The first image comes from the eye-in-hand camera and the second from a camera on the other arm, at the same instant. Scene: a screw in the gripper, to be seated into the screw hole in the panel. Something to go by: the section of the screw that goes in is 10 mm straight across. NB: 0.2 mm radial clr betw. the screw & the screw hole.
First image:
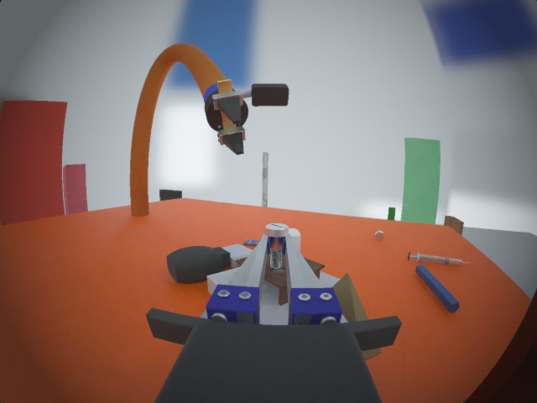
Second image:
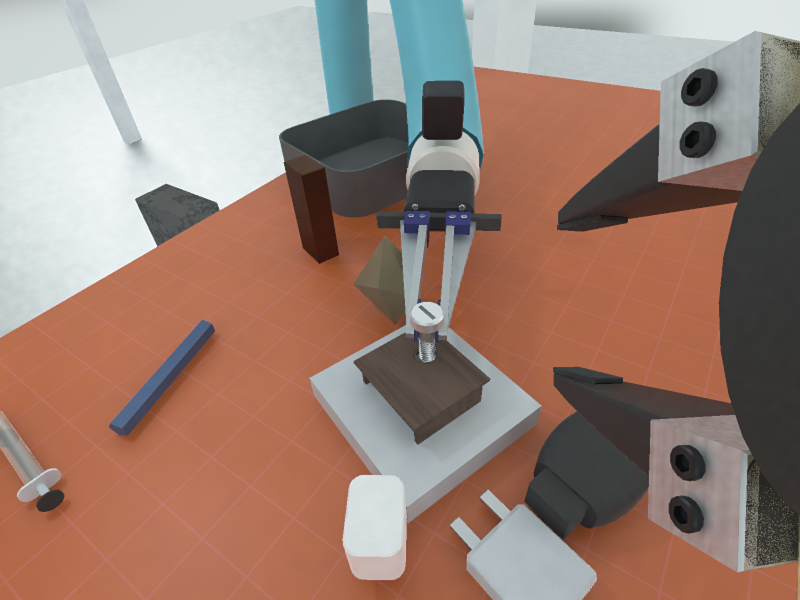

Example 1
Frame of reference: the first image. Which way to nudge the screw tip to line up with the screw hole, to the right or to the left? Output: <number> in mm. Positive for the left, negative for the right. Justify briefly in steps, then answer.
Leading end at x=275, y=266, screw hole at x=278, y=269
Gap along the axis ≈ 1.5 mm
Pushed straight in, it lands at x=275, y=267
Its miss has a component of 2.5 px to the left
Scale that way ≈ 1.17 px/mm
Offset = 2.5 / 1.17 = 2.1 mm
=> -2.1
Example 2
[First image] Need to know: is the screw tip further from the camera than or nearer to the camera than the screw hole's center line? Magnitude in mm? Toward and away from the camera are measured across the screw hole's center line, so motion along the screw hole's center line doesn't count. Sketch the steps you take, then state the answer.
The first image: leading end at x=275, y=266, screw hole at x=278, y=269
The second image: leading end at x=427, y=356, screw hole at x=424, y=354
Let g be the gap along the axis, d the offset away from the first image's camera, and s the offset to the right in the first image
s ≈ -2.1 mm
In the first image it looks 2.3 mm out along the axis: 0.9 g + 0.44 d = 2.3
In the second image it looks -0.8 mm out along the axis: 0.66 g - 0.74 d + 0.07 s = -0.8
Solving: g = 1.5 mm, d = 2.2 mm
=> 2.2 mm further
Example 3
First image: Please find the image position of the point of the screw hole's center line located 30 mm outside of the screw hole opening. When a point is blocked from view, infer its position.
x=279, y=235
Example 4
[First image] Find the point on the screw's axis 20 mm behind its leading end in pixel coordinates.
x=276, y=244
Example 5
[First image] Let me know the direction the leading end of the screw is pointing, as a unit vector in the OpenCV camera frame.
[-0.01, 0.99, 0.13]
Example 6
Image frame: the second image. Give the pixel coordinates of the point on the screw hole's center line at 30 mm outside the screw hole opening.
x=423, y=319
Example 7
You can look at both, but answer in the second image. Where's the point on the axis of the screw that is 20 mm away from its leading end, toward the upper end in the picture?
x=427, y=333
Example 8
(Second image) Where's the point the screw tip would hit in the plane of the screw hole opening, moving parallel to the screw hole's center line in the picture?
x=427, y=357
